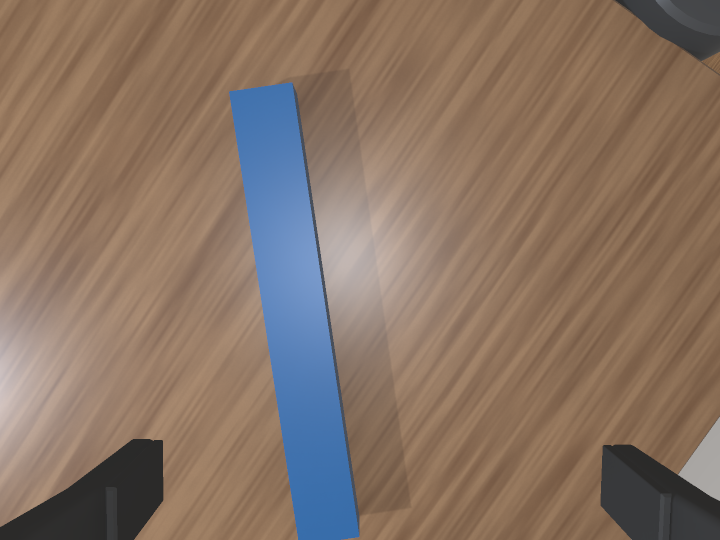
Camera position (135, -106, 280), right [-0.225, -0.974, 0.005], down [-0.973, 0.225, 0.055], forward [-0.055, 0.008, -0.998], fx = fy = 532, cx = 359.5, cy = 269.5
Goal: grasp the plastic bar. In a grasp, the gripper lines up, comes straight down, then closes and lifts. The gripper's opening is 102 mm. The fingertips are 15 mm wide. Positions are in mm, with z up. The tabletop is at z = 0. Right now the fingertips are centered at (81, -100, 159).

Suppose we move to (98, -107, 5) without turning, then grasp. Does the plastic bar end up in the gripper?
No.

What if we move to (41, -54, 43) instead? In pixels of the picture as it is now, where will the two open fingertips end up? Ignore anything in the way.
(179, 468) and (404, 471)
